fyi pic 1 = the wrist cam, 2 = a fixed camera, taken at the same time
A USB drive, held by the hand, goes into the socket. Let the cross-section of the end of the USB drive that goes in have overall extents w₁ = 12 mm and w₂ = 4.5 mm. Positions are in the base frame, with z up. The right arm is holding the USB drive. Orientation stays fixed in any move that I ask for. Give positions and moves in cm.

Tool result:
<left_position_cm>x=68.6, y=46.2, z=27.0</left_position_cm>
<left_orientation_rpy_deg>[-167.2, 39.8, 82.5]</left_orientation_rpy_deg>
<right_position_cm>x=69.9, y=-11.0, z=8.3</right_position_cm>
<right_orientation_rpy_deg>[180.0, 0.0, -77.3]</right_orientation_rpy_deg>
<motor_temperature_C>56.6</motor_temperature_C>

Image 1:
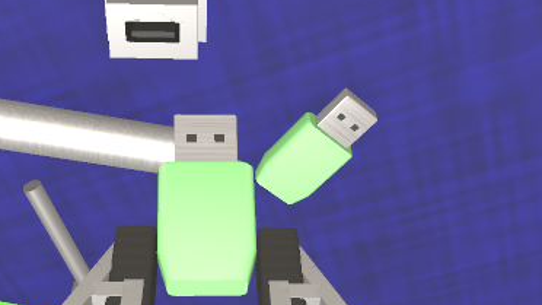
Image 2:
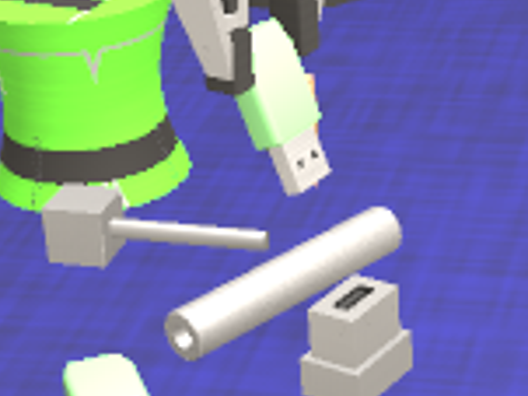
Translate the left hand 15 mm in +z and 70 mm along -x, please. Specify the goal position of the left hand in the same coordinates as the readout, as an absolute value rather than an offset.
x=61.6, y=46.2, z=28.5
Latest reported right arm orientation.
[180.0, 0.0, -77.3]
